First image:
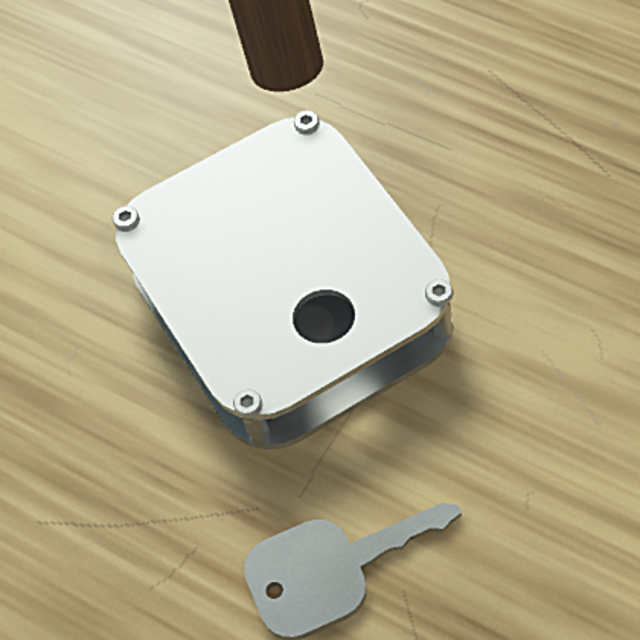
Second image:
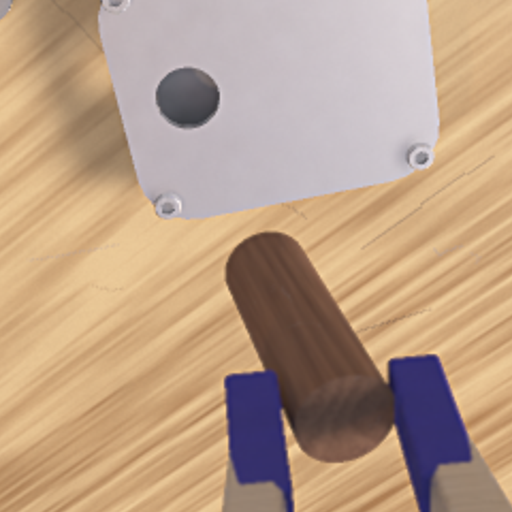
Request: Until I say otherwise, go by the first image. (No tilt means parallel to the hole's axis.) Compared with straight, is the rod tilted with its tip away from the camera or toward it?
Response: It's tilted with its tip toward the camera.

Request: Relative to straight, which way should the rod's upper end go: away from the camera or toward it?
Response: Its upper end should go toward the camera.

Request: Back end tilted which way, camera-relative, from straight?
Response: Away from the camera.

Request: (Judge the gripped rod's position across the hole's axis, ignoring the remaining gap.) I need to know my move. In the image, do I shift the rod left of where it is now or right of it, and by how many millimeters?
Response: Left of it, 4 mm

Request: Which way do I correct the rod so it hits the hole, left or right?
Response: left

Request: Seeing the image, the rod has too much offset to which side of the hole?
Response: The right

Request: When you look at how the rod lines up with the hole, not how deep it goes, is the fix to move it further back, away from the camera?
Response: No

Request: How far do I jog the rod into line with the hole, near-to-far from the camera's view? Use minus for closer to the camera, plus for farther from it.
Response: -14 mm
